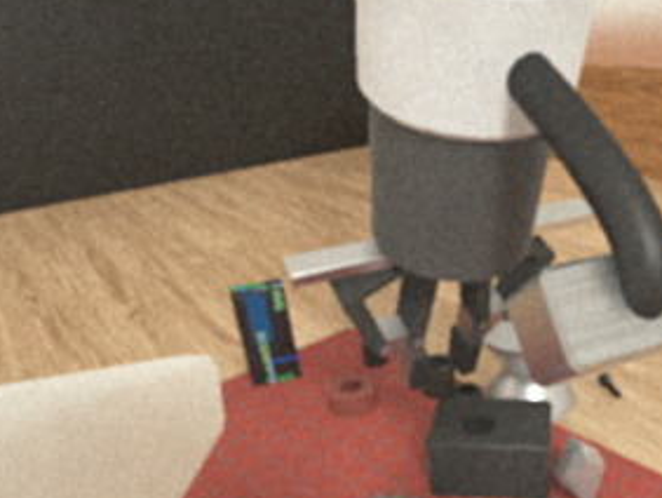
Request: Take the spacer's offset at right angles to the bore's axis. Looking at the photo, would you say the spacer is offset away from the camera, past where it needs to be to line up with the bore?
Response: Yes
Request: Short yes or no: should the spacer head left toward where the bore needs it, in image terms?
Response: No
